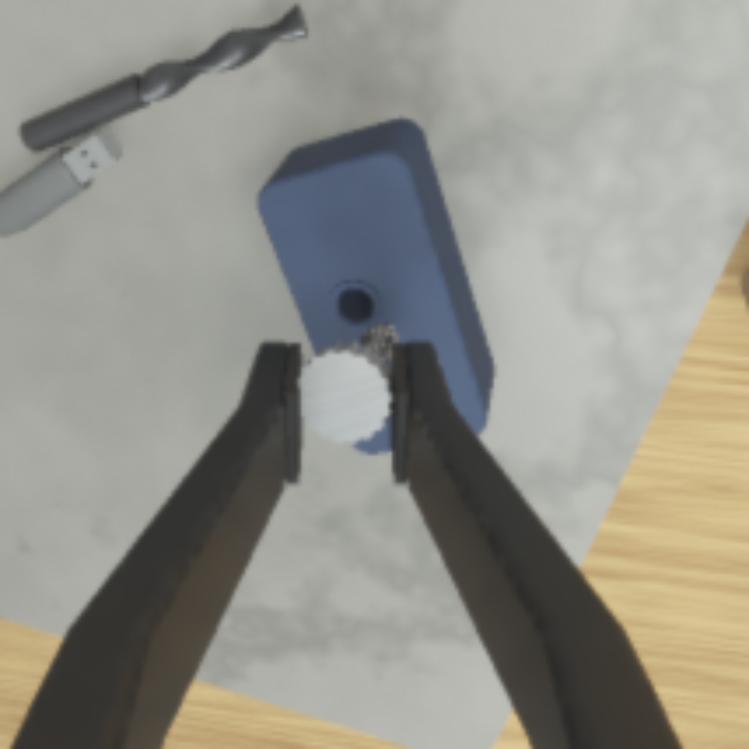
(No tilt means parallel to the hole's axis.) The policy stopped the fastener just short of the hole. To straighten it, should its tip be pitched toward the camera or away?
Its tip should be pitched toward the camera.
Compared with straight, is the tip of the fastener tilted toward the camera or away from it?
The tip is tilted 11° away from the camera.
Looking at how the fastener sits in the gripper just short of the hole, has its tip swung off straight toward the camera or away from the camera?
Its tip has swung 11° away from the camera.
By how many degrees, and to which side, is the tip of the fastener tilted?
5° to the right
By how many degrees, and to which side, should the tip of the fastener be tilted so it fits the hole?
5° to the left
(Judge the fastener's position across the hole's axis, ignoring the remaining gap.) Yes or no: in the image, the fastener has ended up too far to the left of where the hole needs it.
No
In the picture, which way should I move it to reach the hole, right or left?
left
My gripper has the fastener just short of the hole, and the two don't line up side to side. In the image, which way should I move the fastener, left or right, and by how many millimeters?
Left, 8.6 mm
